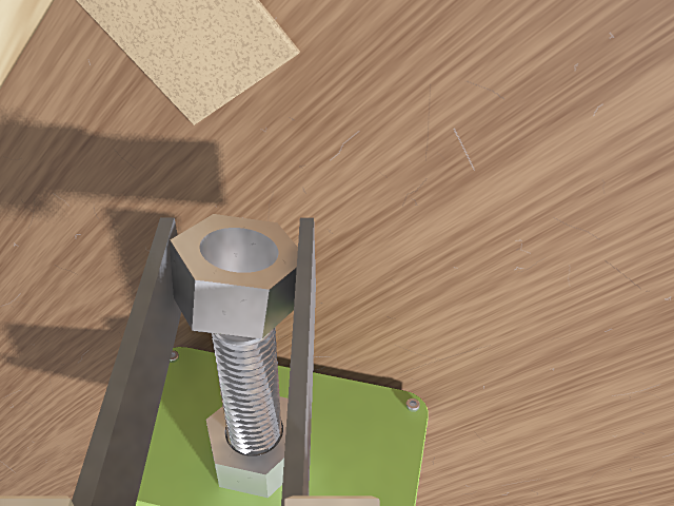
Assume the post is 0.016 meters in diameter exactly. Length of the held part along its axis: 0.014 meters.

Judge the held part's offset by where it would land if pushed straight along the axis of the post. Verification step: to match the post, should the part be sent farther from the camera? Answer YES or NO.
YES

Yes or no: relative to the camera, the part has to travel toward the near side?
No

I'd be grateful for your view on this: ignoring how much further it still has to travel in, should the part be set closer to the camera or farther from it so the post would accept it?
farther

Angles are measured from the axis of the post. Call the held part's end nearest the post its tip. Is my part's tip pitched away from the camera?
No.

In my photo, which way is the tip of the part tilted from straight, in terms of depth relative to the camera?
Toward the camera

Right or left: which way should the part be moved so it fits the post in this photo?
right

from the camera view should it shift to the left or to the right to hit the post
to the right

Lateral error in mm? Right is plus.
-1.4 mm

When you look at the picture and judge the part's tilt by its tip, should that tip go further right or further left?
The tip should go further right.

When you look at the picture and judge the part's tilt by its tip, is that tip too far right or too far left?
The tip is too far left.
